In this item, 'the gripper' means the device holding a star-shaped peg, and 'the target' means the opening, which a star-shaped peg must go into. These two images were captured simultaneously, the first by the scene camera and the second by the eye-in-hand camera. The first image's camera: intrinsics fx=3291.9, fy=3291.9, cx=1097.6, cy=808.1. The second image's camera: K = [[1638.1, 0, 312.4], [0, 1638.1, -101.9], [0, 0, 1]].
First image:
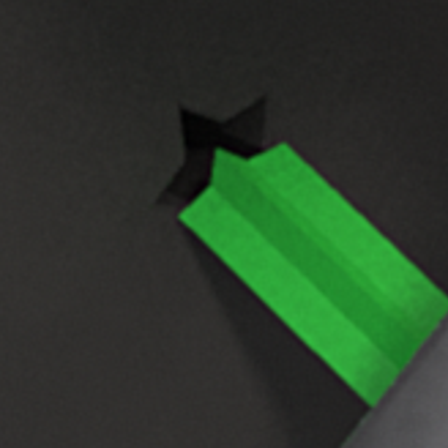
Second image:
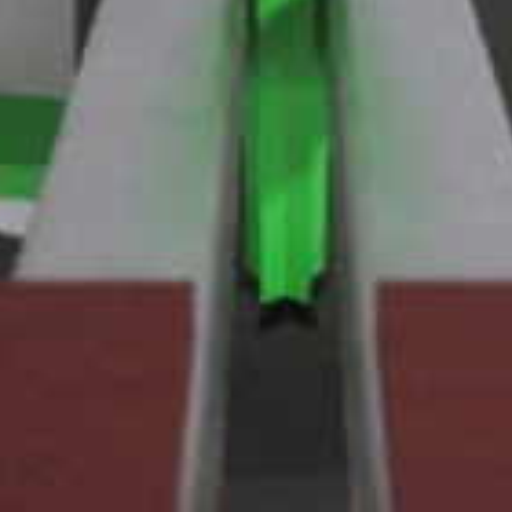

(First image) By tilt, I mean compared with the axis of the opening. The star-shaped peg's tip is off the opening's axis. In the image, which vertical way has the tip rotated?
Up
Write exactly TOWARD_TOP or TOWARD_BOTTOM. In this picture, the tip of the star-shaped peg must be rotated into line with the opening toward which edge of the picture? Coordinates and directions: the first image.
TOWARD_BOTTOM
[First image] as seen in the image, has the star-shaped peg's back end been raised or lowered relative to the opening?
it's been lowered.
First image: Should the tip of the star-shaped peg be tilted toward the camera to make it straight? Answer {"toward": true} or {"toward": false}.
{"toward": false}
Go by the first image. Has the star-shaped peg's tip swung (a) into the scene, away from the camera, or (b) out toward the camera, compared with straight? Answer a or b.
b
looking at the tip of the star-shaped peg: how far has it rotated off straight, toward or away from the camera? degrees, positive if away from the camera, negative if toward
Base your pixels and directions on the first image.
-8.9°
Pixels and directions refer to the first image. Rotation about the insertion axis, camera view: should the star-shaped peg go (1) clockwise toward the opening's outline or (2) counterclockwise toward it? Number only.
2
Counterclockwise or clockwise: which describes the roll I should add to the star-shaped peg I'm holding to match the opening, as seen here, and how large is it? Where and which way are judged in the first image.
Counterclockwise, 4.5°.
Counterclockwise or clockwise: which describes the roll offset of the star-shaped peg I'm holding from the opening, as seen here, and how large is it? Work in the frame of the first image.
Clockwise, 4.5°.
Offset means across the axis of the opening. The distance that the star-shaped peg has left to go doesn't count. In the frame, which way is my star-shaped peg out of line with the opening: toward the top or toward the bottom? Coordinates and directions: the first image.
bottom
